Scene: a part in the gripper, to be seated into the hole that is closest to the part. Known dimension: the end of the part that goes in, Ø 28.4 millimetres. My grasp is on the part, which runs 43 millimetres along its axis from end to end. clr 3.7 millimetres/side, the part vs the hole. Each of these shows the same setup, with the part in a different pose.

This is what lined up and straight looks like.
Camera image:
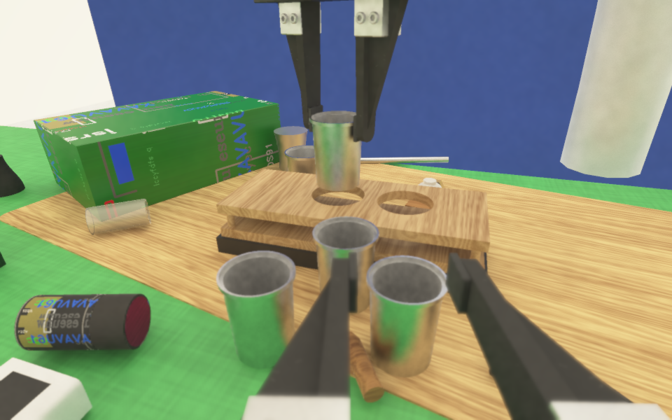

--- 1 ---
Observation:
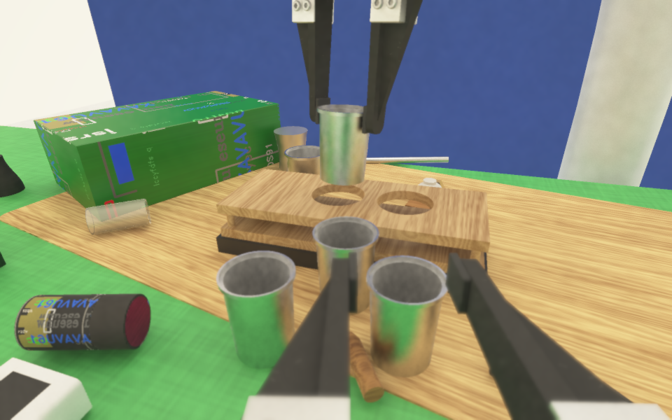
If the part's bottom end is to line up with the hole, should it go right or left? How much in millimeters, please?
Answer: 2.7 mm left

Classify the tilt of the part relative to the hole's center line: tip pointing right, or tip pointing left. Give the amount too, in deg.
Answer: 3° left

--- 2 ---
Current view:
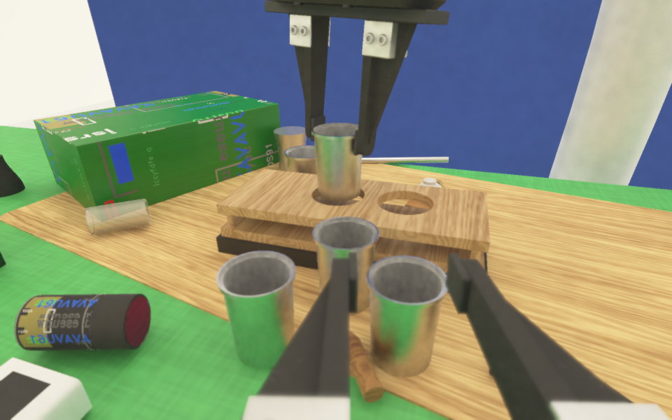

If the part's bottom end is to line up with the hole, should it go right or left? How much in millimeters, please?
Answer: 0.7 mm left

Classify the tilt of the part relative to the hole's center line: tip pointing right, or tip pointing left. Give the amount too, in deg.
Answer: 0°
